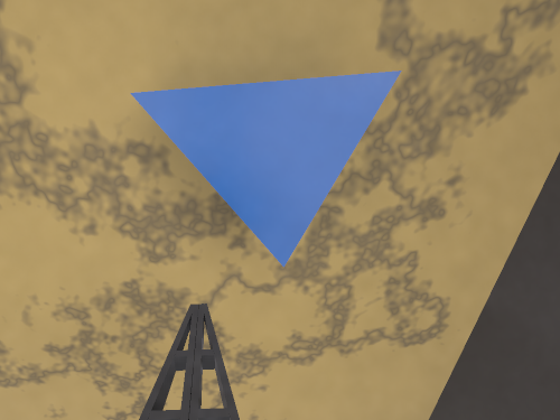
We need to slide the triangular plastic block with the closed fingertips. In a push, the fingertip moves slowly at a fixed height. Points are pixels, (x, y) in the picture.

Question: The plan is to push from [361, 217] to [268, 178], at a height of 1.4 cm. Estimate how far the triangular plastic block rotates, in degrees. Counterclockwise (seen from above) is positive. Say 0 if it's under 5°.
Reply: -23
